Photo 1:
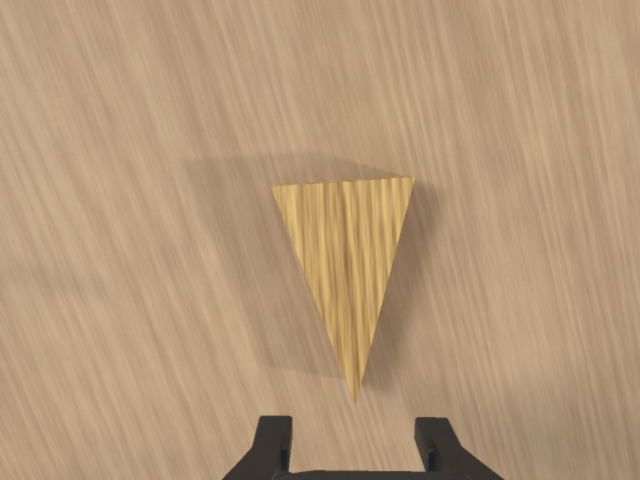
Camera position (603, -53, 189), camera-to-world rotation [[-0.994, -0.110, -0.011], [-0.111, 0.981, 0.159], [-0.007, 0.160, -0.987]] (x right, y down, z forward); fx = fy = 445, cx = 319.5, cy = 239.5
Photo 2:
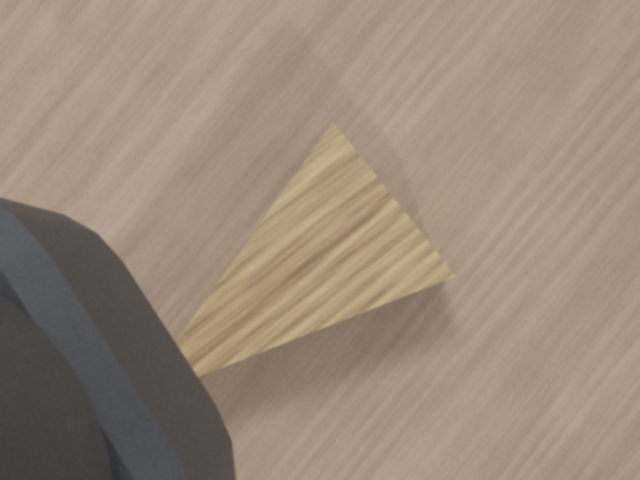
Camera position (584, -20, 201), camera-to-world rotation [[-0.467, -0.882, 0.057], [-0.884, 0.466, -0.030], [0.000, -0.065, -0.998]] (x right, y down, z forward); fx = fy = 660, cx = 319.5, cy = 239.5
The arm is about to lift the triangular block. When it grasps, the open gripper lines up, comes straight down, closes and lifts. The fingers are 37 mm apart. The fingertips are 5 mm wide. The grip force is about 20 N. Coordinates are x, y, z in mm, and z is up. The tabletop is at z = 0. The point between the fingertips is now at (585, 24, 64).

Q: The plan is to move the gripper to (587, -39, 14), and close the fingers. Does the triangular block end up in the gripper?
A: No

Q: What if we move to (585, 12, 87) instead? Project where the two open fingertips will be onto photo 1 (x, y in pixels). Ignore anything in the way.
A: (291, 437) and (440, 439)
